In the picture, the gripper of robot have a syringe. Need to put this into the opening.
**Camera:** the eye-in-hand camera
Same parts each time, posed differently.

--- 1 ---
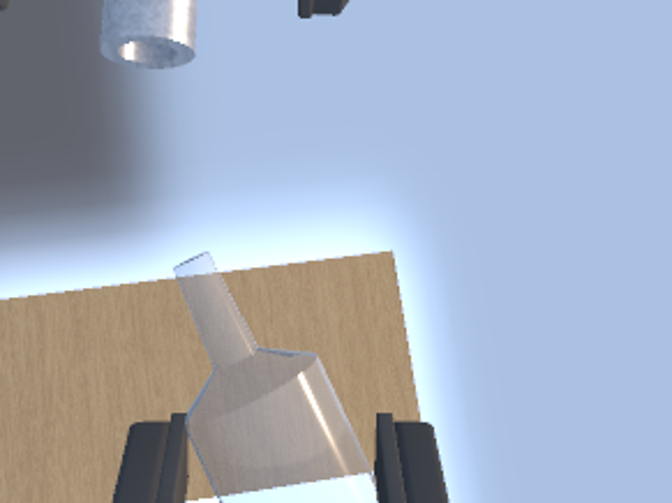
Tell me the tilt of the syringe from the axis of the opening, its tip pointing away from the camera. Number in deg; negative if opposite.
-14

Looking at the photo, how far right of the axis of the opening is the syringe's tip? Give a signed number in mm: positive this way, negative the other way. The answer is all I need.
5

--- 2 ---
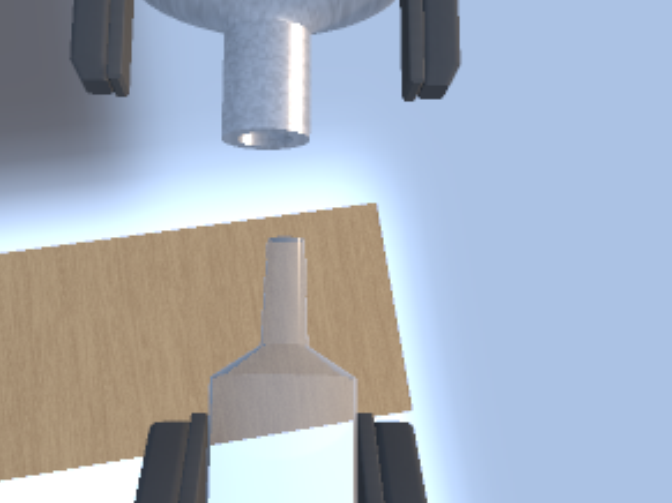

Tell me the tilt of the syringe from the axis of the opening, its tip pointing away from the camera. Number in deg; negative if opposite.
0

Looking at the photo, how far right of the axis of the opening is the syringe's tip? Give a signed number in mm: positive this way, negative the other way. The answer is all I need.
2

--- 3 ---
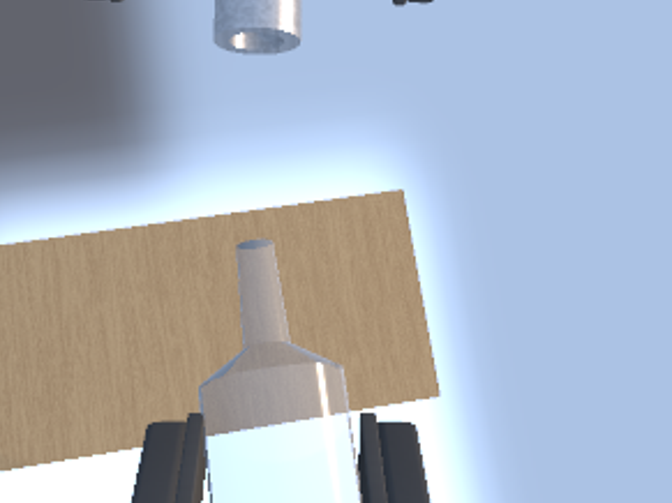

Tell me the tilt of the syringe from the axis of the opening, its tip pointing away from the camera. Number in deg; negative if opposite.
6

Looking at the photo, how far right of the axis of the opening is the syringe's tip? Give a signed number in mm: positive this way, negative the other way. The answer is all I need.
0

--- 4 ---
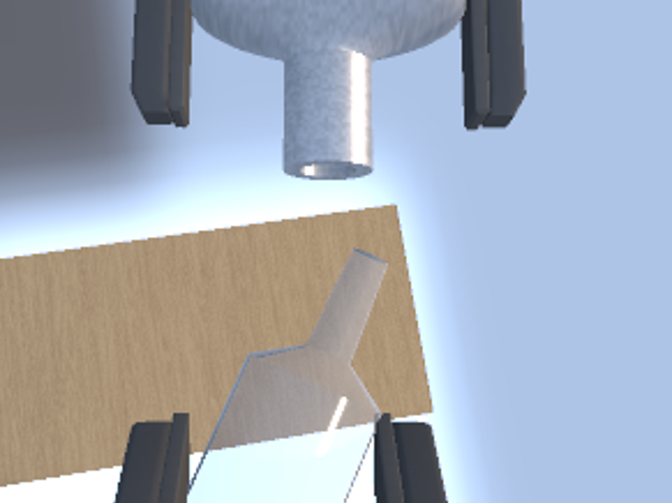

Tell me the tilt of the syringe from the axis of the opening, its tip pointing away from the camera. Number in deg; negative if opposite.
-2

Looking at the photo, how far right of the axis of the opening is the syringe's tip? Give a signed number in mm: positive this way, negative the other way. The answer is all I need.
4
